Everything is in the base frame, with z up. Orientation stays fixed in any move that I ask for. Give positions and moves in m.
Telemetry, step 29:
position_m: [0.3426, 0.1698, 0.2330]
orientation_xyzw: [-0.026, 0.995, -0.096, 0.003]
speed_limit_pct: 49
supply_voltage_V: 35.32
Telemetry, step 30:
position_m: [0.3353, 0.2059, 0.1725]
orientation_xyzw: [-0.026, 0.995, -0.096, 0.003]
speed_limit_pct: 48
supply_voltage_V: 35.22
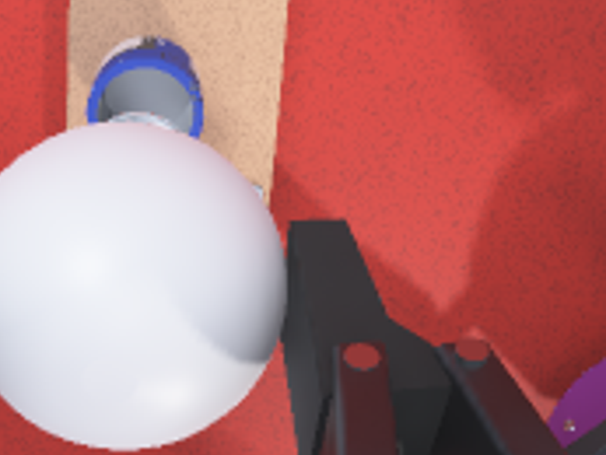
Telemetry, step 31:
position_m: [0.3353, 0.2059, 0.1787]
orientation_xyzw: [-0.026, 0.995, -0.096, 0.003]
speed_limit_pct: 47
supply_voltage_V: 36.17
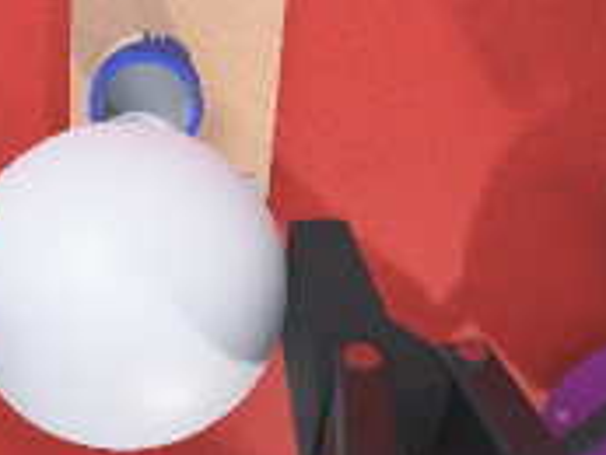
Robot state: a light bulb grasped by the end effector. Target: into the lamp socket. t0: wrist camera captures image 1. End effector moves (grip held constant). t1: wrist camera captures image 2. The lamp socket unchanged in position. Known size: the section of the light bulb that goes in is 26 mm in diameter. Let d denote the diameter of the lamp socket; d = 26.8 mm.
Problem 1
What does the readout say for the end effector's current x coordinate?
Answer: 0.3353 m
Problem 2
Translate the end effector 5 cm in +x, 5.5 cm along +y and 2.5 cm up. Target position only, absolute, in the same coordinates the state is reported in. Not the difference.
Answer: [0.3853, 0.2609, 0.2037]
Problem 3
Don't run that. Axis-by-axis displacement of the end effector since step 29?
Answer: [-0.0073, 0.0361, -0.0543]
